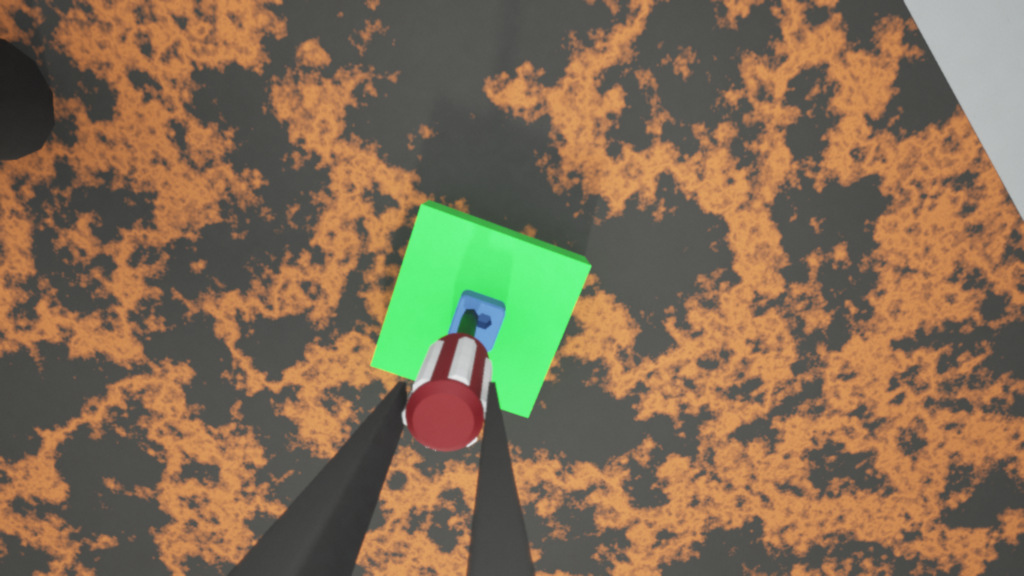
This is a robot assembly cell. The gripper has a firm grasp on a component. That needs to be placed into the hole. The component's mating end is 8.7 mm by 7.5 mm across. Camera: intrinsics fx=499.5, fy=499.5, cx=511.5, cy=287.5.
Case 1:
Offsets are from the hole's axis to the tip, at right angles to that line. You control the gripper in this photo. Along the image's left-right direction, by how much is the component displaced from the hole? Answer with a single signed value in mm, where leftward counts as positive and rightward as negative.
+7.3 mm

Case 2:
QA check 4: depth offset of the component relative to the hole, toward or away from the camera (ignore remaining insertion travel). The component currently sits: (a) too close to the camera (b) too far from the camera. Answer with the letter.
a

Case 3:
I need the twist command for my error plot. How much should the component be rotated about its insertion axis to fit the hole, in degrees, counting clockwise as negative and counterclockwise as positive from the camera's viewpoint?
-20°
